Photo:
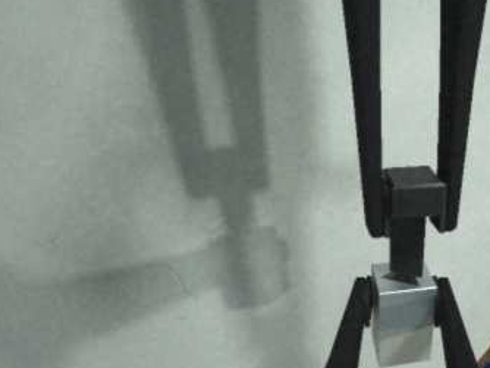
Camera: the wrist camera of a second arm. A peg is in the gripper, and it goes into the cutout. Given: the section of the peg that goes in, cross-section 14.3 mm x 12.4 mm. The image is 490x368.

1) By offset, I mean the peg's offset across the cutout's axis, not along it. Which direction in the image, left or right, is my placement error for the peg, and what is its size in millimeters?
Right, 2.3 mm
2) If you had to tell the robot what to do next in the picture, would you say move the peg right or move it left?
I'd say move it left.
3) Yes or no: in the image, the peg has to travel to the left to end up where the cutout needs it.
Yes
